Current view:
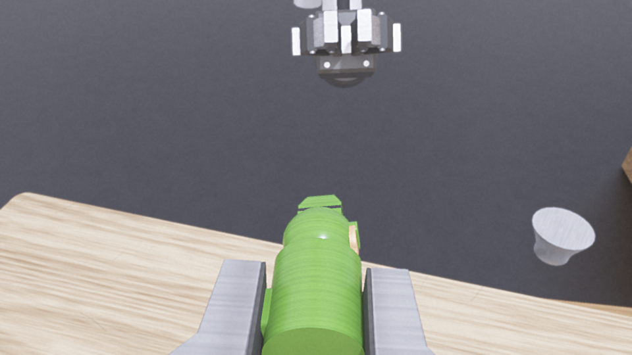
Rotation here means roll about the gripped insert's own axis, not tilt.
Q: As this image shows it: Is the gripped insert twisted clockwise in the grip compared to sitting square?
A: No
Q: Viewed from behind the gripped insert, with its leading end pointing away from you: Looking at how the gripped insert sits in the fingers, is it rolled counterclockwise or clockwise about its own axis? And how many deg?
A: Counterclockwise, 11°
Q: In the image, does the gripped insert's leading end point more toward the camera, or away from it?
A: Away
